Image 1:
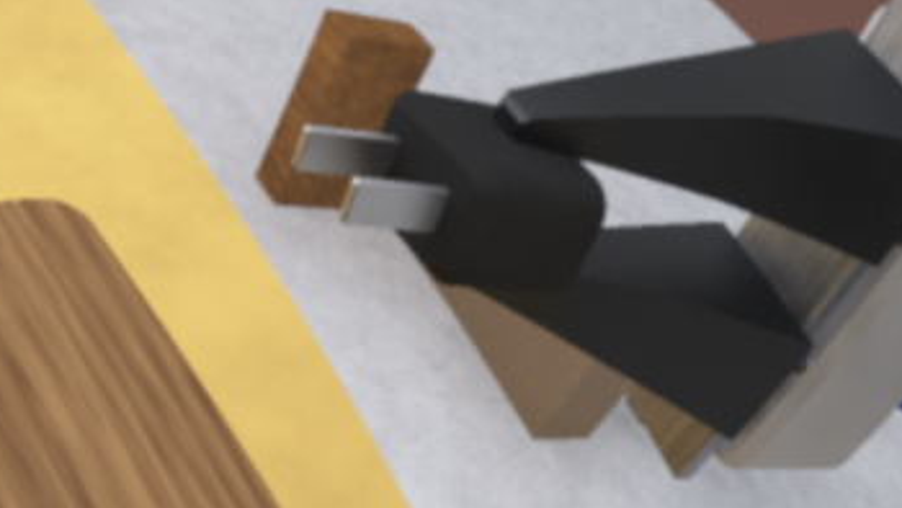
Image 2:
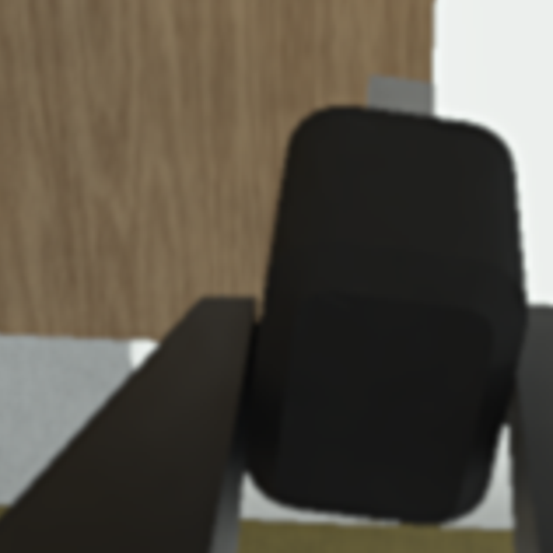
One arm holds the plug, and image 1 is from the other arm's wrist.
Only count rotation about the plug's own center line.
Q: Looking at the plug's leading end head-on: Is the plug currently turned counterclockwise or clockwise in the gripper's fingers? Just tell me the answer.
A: Counterclockwise
